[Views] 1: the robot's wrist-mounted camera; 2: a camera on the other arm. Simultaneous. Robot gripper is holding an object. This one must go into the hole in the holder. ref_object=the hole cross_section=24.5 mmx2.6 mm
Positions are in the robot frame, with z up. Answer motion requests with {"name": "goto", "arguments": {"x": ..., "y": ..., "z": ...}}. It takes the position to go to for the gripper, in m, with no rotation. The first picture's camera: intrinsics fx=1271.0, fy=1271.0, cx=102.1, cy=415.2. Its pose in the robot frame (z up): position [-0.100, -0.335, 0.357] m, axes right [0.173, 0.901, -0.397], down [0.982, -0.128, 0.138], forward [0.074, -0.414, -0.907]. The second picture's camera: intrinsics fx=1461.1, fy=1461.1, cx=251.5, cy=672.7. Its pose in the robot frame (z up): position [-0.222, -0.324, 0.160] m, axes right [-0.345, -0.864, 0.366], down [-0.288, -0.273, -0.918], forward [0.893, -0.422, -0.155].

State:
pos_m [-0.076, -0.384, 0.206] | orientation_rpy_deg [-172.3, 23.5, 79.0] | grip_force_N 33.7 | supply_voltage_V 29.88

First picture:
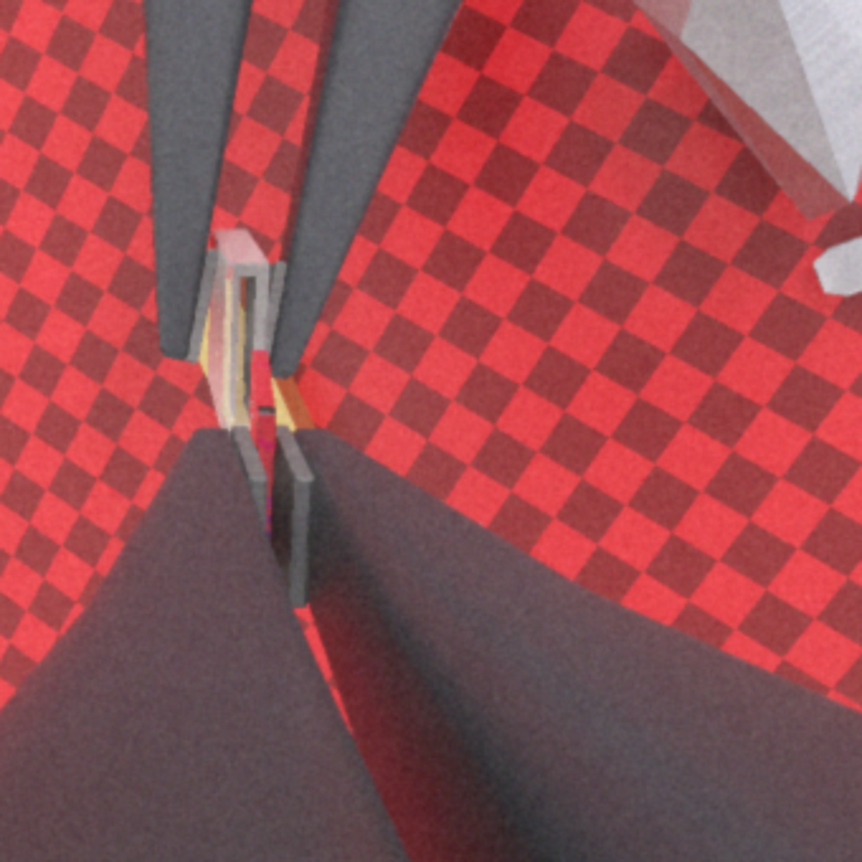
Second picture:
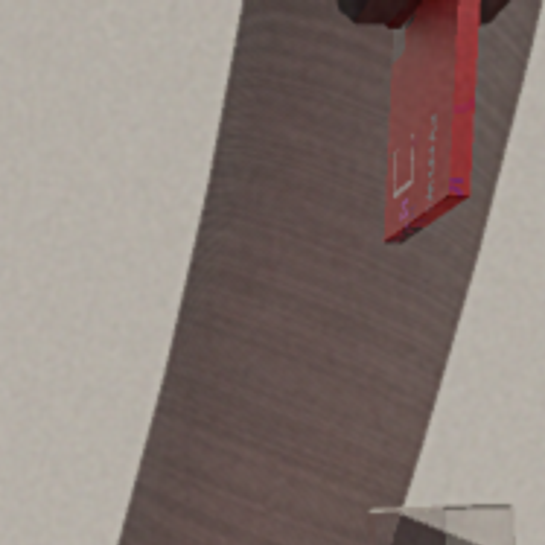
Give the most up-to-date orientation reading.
[-172.3, 23.5, 79.0]
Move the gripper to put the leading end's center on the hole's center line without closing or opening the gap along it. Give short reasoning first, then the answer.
Now at [-0.076, -0.384, 0.206]
Move by [-0.005, 0.002, 0.000]
x: -0.076 - 0.005 = -0.081
y: -0.384 + 0.002 = -0.382
z: 0.206 + 0.000 = 0.206
Answer: {"name": "goto", "arguments": {"x": -0.081, "y": -0.382, "z": 0.206}}
